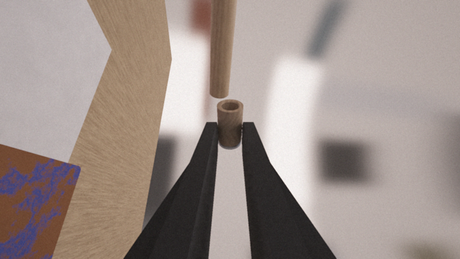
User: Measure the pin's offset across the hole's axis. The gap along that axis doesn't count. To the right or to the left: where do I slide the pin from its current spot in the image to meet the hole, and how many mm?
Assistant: To the right, 4.7 mm

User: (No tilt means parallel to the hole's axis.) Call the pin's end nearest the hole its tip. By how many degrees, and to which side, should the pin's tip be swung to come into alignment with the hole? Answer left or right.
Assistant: 5 degrees, right

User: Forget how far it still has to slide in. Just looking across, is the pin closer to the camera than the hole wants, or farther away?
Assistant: closer
